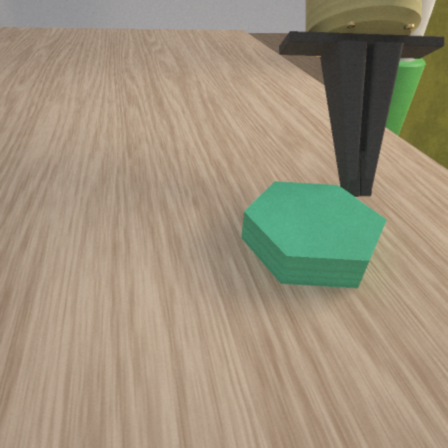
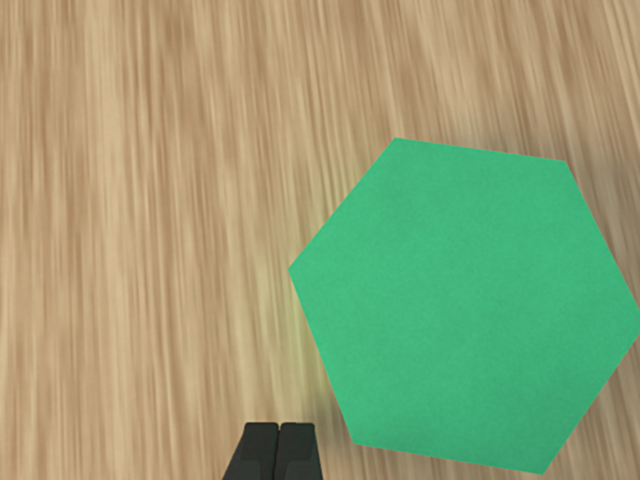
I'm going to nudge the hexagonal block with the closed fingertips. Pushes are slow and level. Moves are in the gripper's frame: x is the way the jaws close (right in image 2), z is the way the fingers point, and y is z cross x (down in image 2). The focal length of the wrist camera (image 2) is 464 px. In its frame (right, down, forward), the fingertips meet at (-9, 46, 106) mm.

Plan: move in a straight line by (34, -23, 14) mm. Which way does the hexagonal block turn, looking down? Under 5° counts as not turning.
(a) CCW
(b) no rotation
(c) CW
b
